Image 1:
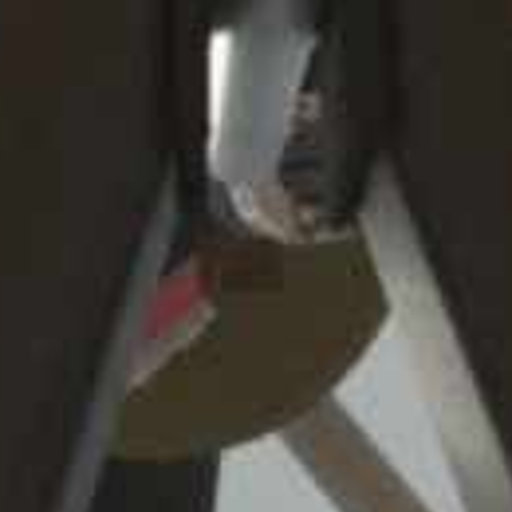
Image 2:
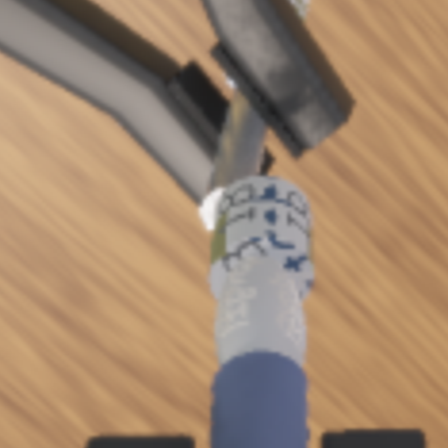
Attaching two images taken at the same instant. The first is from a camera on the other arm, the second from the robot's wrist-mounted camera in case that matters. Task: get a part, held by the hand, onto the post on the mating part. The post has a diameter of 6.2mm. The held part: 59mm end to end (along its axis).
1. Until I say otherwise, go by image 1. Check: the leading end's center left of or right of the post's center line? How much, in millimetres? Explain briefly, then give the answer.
Leading end at (318, 166), post at (240, 142)
Gap along the axis ≈ 8.6 mm
Pushed straight on, it lands at (328, 137)
Its miss has a component of 84.2 px right
Scale that way ≈ 13.95 px/mm
Offset = 84.2 / 13.95 = 6.0 mm
=> 6.0 mm right

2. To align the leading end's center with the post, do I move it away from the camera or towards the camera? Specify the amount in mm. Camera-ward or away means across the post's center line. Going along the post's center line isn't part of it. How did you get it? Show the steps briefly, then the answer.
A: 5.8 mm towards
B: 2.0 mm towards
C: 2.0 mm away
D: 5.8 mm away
Image 1: leading end at (318, 166), post at (240, 142)
Image 2: leading end at (262, 214), post at (226, 212)
Let g be the gap along the axis, d the offset away from image 1's camera, and s the offset to the right in image 1
s ≈ 6.0 mm
In image 1 it looks 0.9 mm out along the axis: 0.26 g - 0.96 d + 0.1 s = 0.9
In image 2 it looks -0.6 mm out along the axis: 0.43 g + 0.35 d - 0.83 s = -0.6
Solving: g = 8.6 mm, d = 2.0 mm
=> B

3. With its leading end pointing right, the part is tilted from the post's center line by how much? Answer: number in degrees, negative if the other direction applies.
7

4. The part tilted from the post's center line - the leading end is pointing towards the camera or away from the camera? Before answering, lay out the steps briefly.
Leading end at (318, 166)
50 mm back along its center line: (242, 191)
If it were straight, that would be at (277, 281)
The difference has a component of 76.4 px away from the camera
At about 9.25 px/mm, that's 76.4 / 9.25 = 8.3 mm
Its tail end leans asin(8.3 / 50) = 10° that way, so its leading end points towards the camera
=> towards

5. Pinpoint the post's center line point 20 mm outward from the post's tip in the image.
(230, 204)

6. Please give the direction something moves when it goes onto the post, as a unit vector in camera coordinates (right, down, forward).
[0.08, -0.34, -0.94]

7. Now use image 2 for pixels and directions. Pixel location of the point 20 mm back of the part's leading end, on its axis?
(260, 328)

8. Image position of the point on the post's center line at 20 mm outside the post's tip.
(208, 289)

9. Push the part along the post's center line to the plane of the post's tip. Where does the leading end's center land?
(267, 184)
